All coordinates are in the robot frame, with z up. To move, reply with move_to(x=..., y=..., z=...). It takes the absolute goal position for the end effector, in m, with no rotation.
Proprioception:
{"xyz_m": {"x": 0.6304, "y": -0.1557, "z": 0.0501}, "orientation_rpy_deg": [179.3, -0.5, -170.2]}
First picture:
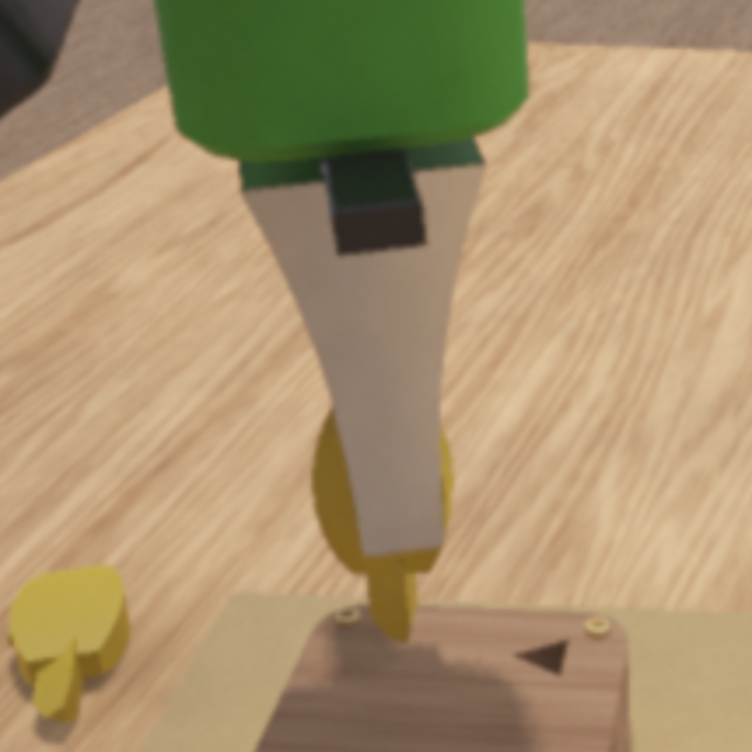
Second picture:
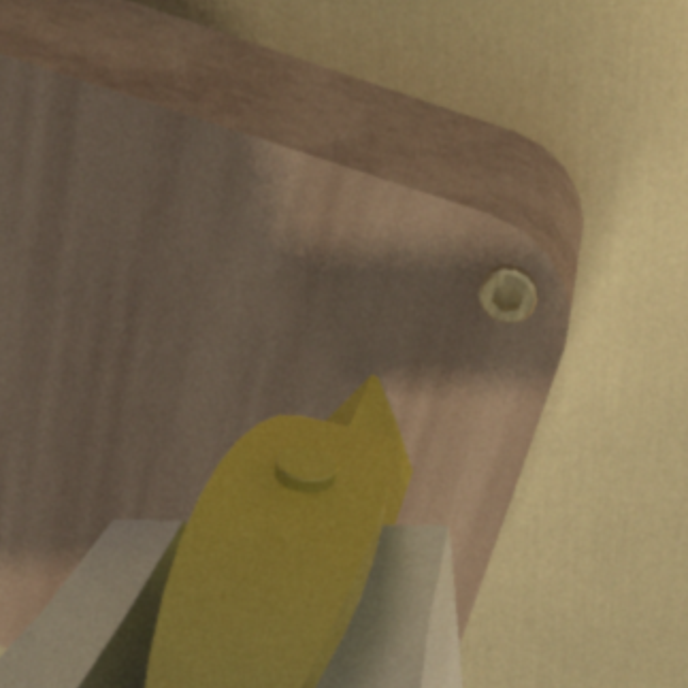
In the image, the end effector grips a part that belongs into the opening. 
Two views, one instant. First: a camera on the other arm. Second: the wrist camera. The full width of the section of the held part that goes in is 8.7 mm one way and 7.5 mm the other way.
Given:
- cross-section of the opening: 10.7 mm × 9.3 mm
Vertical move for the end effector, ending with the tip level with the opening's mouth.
move_to(x=0.6304, y=-0.1557, z=0.0478)
